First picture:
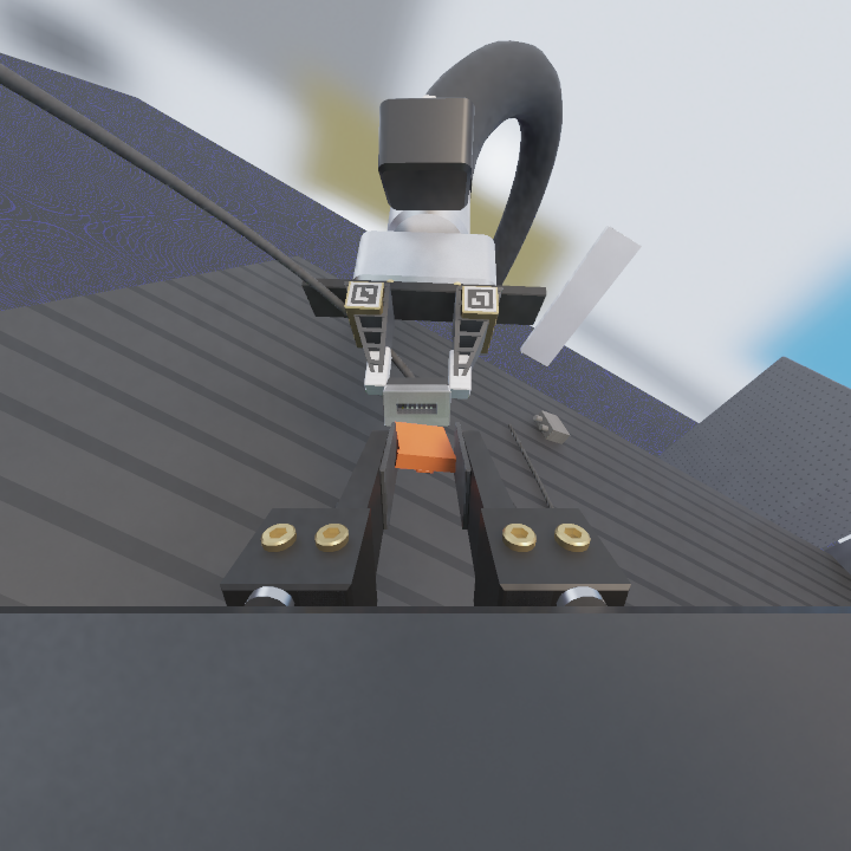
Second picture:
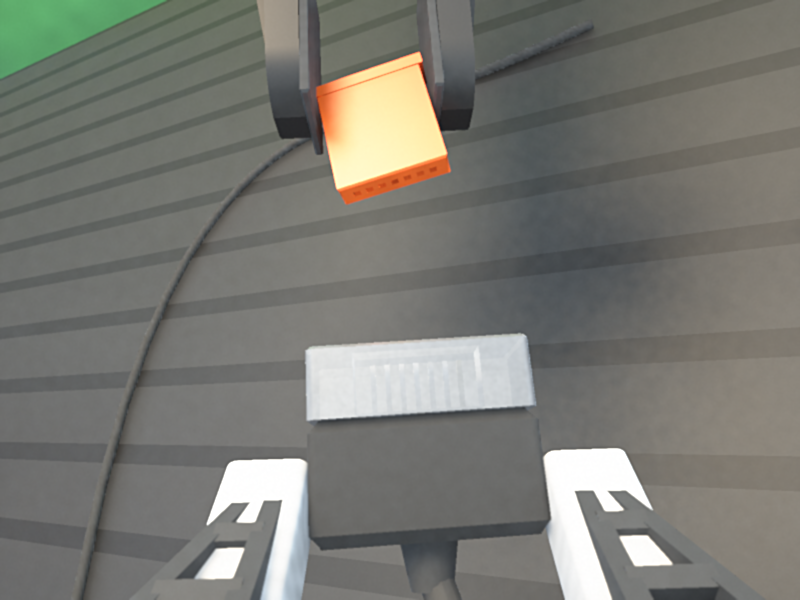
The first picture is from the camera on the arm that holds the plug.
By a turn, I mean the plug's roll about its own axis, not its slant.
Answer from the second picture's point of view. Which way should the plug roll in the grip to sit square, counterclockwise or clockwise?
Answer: Clockwise
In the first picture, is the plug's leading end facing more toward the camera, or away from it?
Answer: Away
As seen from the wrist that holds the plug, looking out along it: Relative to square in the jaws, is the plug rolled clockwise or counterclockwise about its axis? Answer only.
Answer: Clockwise
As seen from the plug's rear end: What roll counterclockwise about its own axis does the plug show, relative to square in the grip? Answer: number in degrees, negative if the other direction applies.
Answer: -12
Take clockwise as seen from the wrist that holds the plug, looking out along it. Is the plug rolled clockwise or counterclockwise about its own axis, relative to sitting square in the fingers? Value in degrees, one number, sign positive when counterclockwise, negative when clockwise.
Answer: -12
